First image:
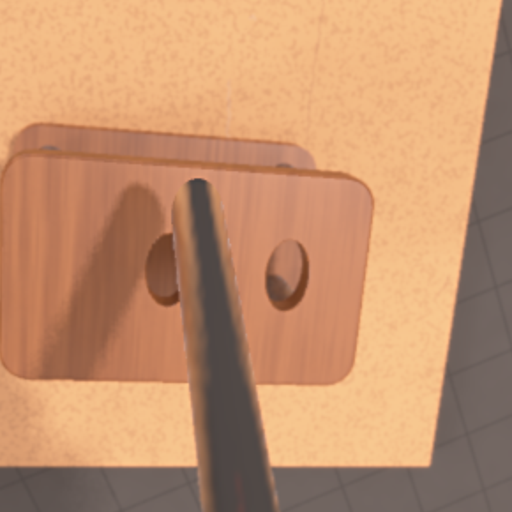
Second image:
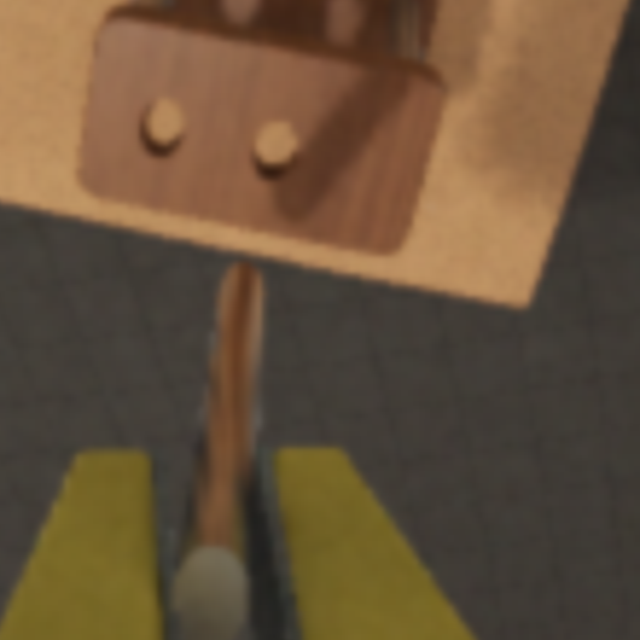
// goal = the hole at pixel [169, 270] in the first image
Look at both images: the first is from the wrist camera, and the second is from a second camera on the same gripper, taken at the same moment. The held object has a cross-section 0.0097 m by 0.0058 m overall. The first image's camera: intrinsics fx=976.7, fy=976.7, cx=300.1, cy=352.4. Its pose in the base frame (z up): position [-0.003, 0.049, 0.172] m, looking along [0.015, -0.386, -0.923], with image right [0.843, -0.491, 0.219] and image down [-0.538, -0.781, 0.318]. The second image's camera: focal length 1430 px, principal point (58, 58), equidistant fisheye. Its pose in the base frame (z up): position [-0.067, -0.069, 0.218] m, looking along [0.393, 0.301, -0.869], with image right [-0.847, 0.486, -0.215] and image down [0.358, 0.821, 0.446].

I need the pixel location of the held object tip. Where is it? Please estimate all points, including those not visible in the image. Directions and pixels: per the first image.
(197, 217)
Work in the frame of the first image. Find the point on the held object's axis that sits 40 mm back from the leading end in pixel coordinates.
(235, 481)
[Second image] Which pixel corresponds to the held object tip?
(241, 297)
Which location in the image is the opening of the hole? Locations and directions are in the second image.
(274, 152)
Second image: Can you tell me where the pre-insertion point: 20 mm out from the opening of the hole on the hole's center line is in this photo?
(261, 230)
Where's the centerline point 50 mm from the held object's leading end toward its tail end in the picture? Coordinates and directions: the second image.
(227, 434)
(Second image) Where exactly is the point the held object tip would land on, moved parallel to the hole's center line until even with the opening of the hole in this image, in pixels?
(256, 215)
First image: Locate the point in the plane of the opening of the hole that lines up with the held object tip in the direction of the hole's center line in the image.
(178, 187)
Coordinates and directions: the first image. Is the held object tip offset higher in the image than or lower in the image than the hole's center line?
Higher
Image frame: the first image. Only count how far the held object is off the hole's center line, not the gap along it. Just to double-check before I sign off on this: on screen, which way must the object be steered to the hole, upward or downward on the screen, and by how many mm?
Downward, 10.9 mm
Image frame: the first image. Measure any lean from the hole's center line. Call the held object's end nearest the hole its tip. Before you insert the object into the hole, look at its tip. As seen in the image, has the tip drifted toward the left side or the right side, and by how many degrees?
The right side, 3 degrees
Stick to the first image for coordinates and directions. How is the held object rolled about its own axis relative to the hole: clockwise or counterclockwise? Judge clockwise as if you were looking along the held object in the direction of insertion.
Counterclockwise
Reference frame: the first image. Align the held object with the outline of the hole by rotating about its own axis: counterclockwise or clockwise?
Clockwise
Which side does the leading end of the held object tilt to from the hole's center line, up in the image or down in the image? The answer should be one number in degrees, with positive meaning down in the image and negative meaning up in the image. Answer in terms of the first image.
-21
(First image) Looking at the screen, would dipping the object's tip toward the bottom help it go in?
Yes
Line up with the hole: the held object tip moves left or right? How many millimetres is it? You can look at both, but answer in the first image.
Left, 1.7 mm
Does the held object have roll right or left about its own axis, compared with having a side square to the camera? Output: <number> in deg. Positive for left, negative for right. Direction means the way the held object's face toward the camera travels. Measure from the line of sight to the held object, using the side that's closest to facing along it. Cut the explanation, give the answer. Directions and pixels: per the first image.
-7
